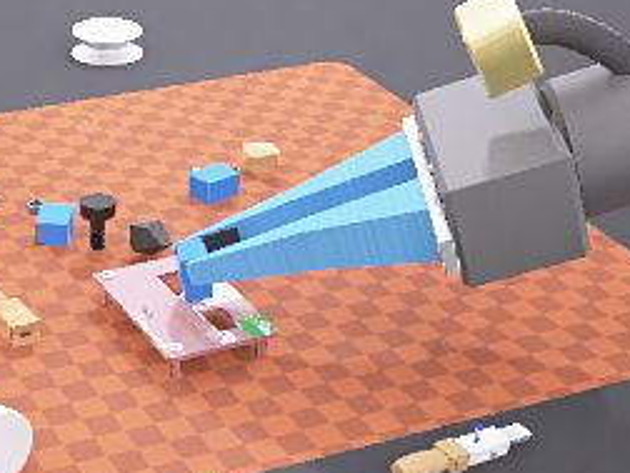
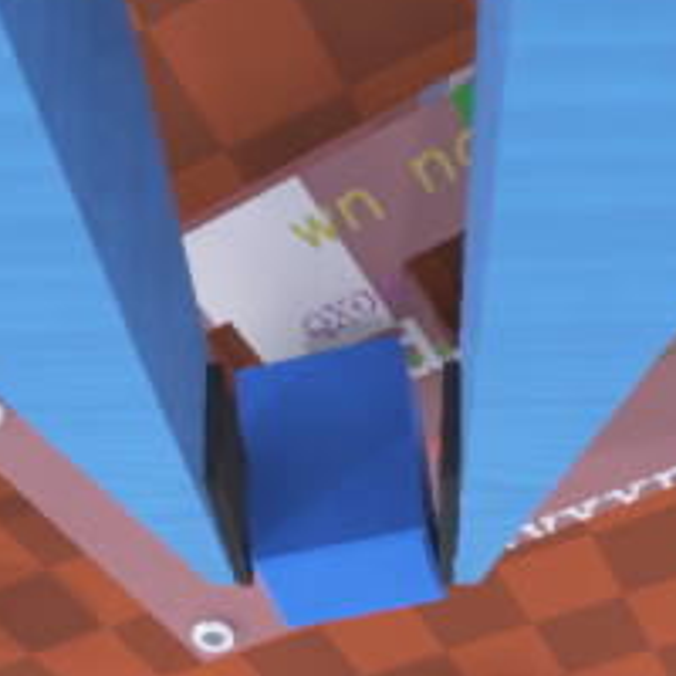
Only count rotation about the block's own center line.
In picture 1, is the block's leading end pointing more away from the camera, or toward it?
Away

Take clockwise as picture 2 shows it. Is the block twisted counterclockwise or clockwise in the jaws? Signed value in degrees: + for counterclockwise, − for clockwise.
10

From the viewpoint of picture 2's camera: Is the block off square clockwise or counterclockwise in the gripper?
Counterclockwise
